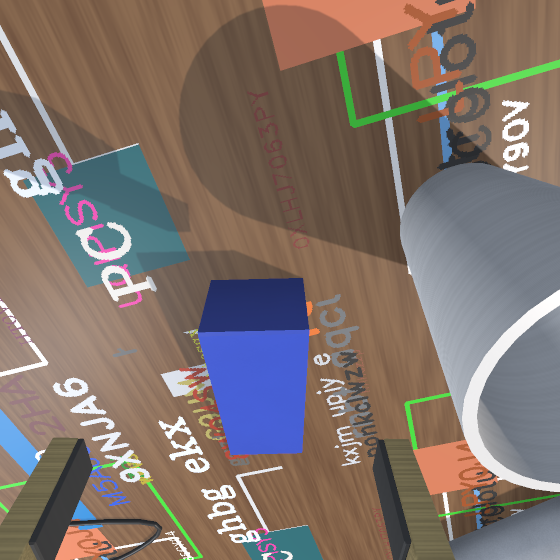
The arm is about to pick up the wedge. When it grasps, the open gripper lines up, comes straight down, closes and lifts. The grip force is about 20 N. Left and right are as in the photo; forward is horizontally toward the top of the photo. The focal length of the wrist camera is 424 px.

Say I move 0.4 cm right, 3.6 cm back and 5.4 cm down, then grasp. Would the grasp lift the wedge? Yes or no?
No

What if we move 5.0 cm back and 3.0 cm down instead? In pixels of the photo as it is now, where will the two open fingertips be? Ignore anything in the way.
(145, 471) and (345, 472)

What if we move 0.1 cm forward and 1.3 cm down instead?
(104, 412) and (366, 413)
